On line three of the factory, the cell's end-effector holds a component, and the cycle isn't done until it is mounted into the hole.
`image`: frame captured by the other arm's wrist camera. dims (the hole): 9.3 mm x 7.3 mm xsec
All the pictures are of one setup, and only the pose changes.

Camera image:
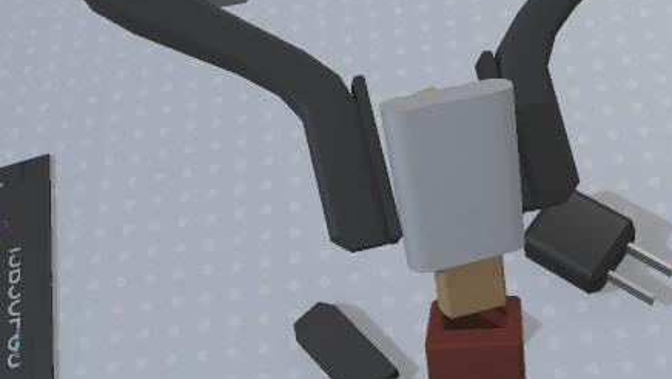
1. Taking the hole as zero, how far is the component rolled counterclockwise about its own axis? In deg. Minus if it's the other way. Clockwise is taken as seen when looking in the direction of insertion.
+19
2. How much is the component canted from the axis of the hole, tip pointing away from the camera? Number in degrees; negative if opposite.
+2
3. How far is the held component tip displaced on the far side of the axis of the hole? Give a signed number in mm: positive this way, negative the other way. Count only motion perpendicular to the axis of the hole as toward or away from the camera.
0
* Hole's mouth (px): (474, 318)
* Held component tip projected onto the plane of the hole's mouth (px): (474, 318)
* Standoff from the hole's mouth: 2 mm

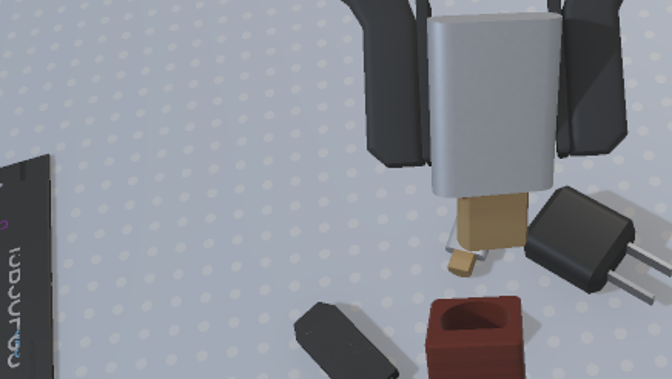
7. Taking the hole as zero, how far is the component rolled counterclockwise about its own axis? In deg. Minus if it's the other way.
+16
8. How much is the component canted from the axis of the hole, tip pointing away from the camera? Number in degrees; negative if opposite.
-2
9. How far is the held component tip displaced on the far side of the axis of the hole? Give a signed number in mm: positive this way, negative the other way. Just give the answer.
+1
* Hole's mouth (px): (474, 318)
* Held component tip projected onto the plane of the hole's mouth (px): (497, 312)
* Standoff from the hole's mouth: 10 mm

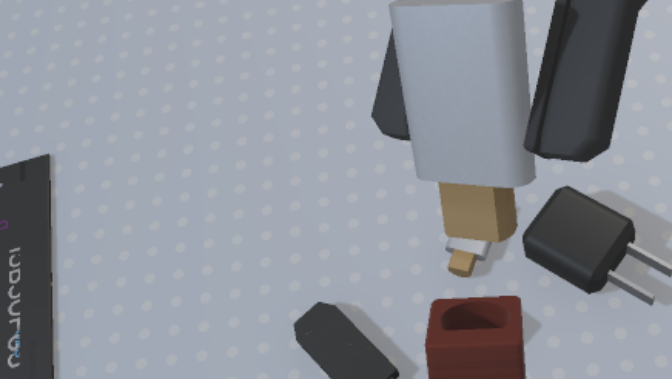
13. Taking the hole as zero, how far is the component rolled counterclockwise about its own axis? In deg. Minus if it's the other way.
-26
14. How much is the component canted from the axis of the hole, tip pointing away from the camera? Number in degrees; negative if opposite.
0
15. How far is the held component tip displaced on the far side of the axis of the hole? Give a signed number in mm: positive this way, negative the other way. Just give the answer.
-2
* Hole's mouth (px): (474, 318)
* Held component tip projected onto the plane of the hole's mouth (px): (489, 325)
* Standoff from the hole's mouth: 14 mm

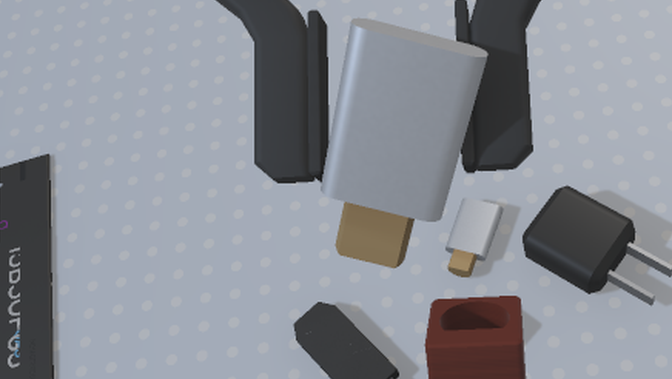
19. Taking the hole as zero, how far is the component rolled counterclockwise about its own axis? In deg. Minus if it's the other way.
0
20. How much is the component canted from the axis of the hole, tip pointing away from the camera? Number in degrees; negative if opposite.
+3
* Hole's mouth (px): (474, 318)
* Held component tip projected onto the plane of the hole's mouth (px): (379, 327)
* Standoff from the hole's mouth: 11 mm

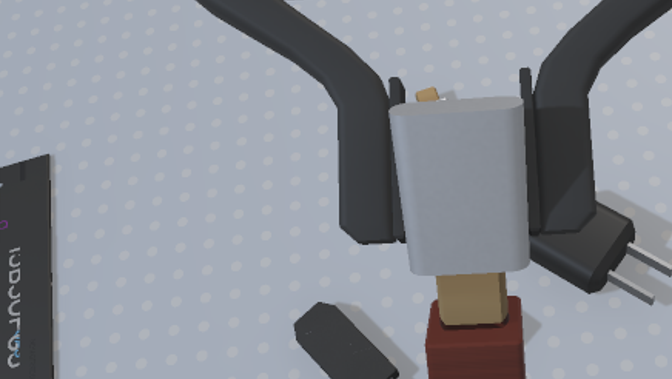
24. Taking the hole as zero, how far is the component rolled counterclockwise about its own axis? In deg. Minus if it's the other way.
0
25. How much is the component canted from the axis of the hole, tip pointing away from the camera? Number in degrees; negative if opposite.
0
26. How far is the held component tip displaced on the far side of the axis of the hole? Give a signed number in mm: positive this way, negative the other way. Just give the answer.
0
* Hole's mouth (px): (474, 318)
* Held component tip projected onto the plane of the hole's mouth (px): (474, 318)
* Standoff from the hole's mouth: 1 mm

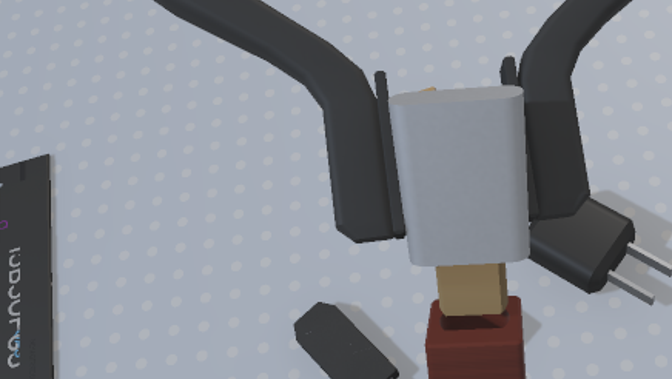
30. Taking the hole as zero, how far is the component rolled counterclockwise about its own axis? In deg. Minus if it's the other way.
0
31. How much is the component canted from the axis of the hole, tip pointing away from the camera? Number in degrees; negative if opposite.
0
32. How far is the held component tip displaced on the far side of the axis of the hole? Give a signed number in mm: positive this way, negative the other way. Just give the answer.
0
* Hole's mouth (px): (474, 318)
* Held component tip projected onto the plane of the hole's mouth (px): (475, 318)
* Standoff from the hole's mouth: 2 mm
